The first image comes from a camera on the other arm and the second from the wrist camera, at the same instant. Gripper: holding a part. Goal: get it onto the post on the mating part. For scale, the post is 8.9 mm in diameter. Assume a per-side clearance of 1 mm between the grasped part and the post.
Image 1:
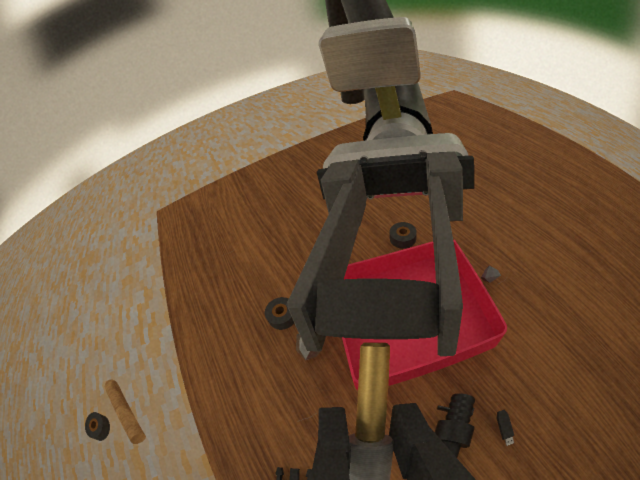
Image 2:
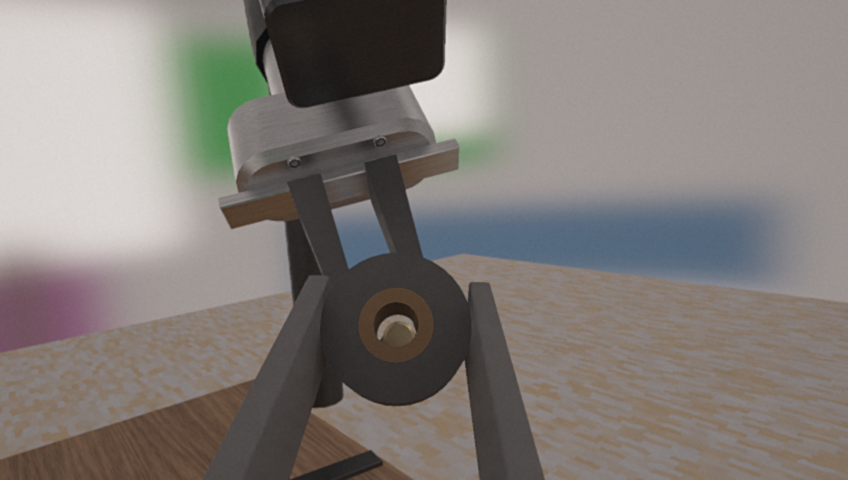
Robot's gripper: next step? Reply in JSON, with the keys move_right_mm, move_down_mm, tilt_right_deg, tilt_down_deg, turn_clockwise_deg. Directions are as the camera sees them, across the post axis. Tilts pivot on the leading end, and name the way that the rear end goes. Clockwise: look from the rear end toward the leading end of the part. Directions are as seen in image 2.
{"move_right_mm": 0.3, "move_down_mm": 0.2, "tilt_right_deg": 1, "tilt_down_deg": 2, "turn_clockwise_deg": 0}
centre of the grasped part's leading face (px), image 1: (376, 335)
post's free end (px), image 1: (375, 342)
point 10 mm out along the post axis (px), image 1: (376, 309)
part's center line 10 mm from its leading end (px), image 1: (377, 302)
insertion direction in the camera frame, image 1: [-0.05, 0.95, -0.29]
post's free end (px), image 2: (398, 336)
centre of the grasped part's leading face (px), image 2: (397, 335)
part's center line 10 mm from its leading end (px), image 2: (396, 327)
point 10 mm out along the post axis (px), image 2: (398, 331)
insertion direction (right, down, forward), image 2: [-0.03, 0.32, 0.95]
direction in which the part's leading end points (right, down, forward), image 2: [-0.02, 0.35, 0.94]
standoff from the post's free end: 2.1 mm
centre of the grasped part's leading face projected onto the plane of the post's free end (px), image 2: (397, 336)
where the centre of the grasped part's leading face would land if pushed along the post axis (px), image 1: (376, 342)
